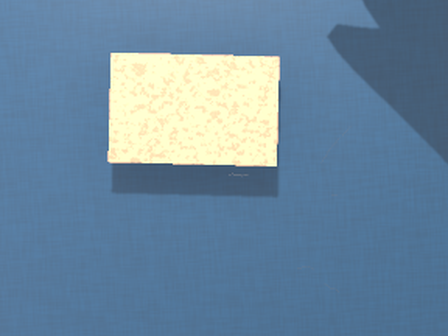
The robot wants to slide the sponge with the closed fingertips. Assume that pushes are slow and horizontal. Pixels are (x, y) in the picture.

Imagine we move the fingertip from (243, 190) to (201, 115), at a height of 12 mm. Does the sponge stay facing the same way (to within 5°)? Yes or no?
No
